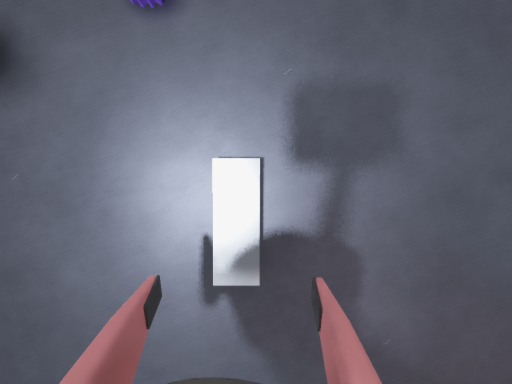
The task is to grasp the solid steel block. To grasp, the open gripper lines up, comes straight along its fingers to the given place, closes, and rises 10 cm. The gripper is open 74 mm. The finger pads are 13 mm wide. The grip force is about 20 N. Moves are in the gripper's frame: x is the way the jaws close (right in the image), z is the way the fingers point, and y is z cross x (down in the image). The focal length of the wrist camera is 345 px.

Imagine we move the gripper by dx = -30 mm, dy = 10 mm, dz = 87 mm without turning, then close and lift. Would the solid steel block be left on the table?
Yes.

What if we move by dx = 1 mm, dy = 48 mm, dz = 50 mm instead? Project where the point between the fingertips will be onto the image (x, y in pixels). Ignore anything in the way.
(242, 296)

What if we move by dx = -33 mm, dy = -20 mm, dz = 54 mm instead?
(187, 202)
